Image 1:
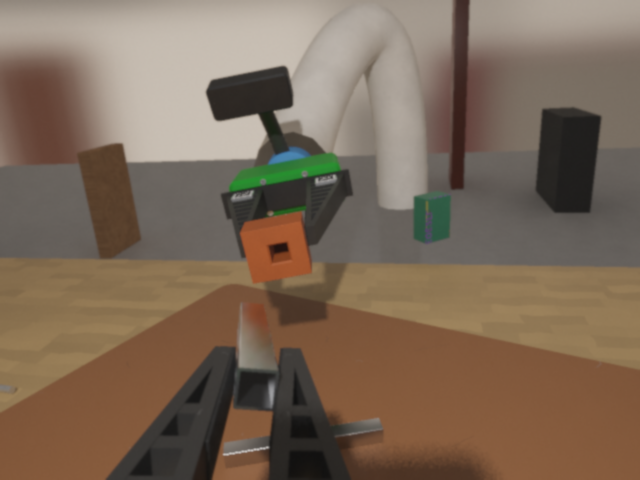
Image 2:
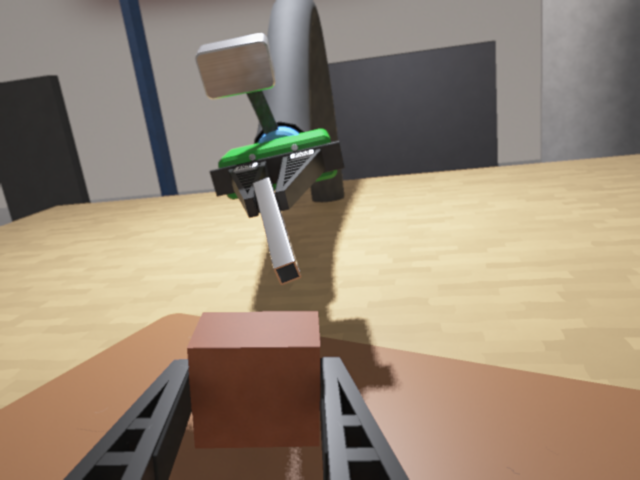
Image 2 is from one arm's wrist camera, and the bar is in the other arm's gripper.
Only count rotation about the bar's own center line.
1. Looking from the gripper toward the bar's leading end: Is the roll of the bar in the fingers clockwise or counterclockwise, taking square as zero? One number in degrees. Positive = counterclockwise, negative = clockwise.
-5
